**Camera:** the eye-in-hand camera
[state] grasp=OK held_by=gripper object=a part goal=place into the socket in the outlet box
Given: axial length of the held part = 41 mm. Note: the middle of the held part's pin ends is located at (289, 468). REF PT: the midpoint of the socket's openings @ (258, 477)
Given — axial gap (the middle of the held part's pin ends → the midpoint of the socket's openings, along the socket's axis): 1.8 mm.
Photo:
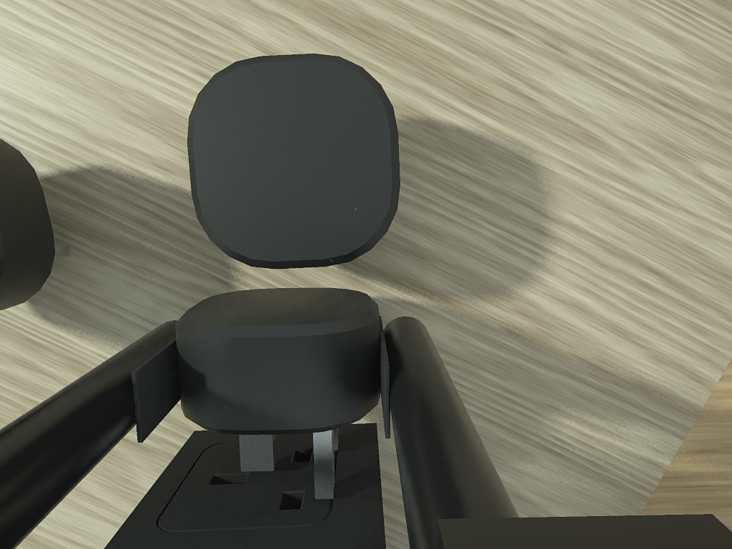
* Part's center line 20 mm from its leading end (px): (286, 390)
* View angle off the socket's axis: 63°
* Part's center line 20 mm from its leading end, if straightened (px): (284, 389)
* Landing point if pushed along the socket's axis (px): (290, 475)

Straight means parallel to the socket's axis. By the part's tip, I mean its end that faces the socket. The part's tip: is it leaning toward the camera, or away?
away

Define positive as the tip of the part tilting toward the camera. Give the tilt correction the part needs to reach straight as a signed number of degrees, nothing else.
2

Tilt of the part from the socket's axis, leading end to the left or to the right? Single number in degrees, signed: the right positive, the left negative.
-1

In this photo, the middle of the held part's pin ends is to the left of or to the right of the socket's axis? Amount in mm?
7.6 mm right

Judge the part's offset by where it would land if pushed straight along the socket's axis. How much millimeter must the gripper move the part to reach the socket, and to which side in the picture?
7.6 mm to the left
